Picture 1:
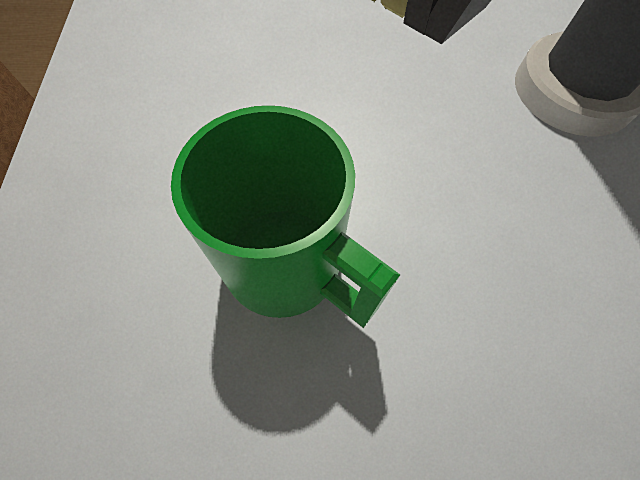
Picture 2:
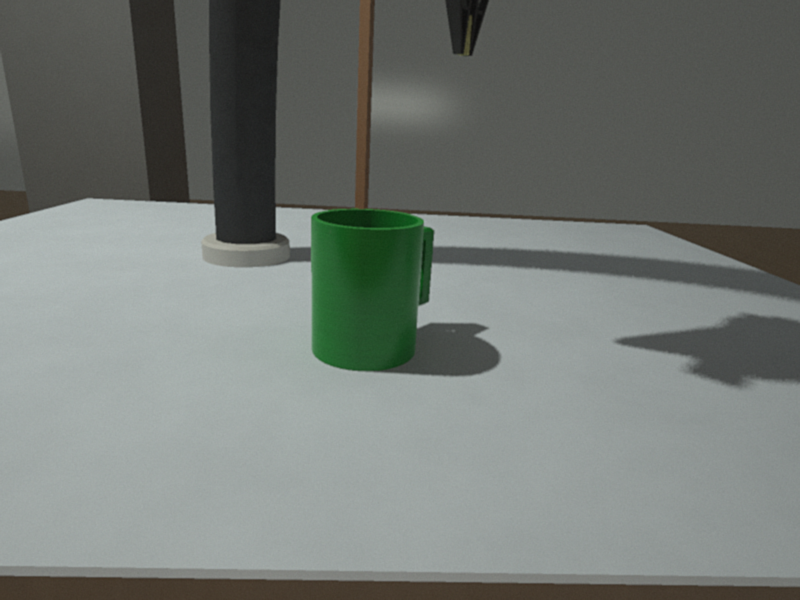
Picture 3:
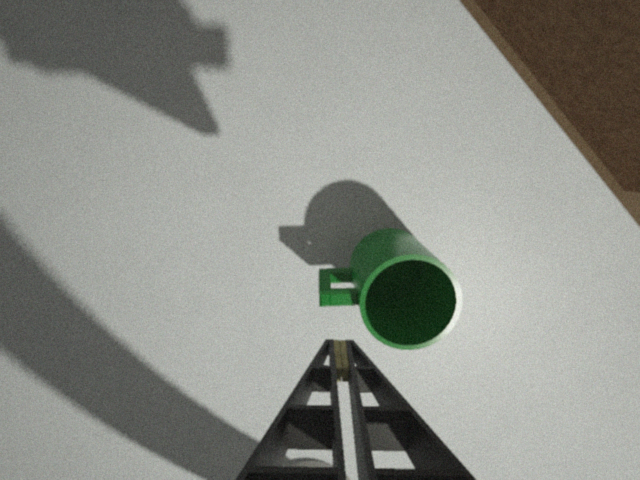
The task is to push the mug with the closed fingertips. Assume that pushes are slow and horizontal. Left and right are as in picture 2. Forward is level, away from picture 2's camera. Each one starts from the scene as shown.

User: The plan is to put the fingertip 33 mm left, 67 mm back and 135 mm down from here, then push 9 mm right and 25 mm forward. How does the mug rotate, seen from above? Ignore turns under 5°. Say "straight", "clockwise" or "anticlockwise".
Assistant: anticlockwise

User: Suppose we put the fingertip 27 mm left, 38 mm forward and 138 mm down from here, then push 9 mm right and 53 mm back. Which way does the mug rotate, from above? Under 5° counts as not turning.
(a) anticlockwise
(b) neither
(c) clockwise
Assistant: c
